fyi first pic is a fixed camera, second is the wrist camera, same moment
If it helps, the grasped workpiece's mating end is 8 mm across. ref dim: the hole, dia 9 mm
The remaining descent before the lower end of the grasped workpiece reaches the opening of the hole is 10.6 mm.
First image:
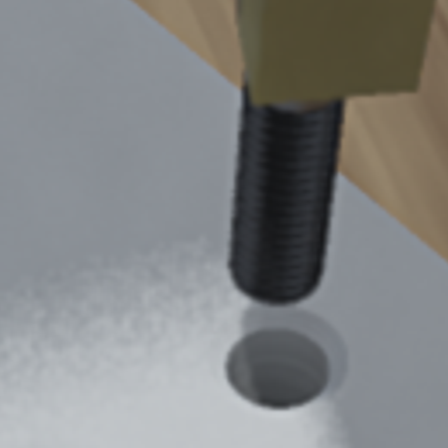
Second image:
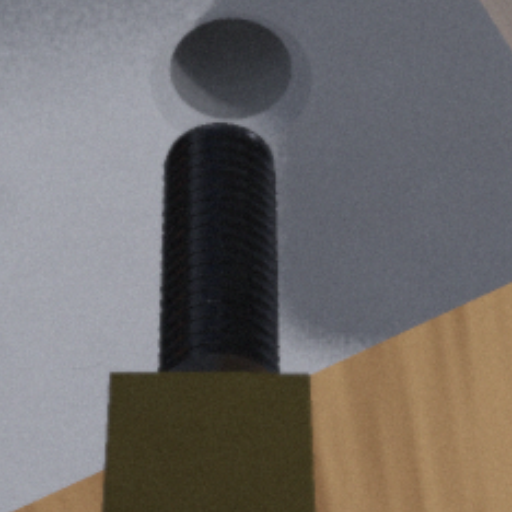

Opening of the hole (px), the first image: [278, 357]
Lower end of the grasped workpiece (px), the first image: [275, 271]
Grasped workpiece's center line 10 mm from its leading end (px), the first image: [284, 190]
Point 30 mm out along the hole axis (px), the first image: [302, 102]
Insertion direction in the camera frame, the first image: [0.00, 0.66, 0.75]
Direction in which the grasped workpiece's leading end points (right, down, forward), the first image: [0.00, 0.62, 0.78]
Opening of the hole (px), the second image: [230, 80]
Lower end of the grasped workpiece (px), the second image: [219, 164]
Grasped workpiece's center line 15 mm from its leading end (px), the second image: [219, 309]
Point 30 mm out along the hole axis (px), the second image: [231, 350]
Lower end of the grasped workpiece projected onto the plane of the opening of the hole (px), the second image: [220, 76]
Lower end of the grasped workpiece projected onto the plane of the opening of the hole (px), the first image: [268, 355]
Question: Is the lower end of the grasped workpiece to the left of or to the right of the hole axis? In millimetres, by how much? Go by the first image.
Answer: 0.9 mm left
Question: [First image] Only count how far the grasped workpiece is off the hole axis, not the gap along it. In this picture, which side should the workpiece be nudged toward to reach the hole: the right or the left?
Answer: It should be nudged toward the right.
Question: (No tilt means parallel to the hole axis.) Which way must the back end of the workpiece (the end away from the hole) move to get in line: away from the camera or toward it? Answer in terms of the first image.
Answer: Away from the camera
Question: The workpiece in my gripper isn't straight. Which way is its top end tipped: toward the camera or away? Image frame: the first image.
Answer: Toward the camera.
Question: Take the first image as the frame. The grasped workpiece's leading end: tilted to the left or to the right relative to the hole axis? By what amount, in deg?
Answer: 1 degree left
